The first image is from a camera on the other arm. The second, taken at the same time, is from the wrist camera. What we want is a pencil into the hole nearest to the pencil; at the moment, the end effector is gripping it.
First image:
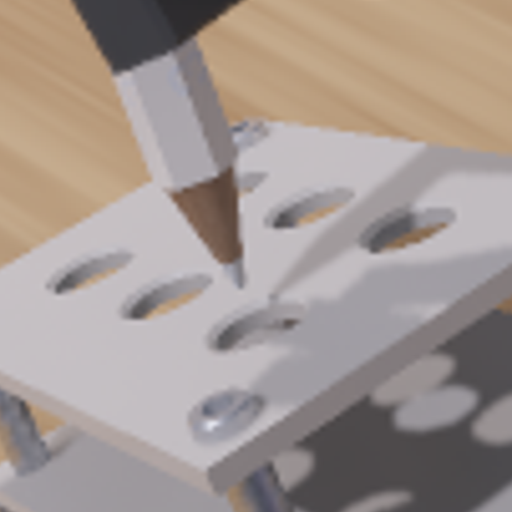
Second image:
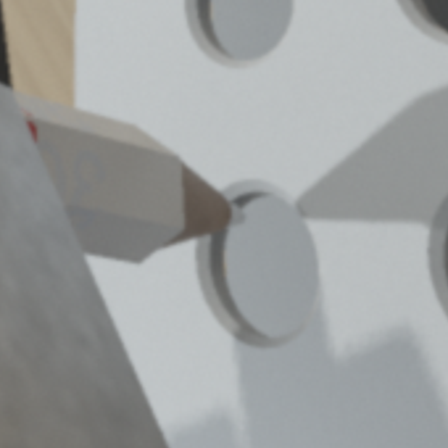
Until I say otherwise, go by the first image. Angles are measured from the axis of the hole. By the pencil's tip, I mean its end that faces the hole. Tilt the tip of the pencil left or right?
Right
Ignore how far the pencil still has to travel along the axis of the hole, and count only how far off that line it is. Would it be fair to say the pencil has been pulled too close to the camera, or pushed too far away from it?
pushed
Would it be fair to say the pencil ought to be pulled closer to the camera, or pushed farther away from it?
pulled
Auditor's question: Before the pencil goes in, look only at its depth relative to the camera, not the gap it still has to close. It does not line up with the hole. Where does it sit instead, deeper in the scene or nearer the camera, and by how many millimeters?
Deeper in the scene, 3 mm
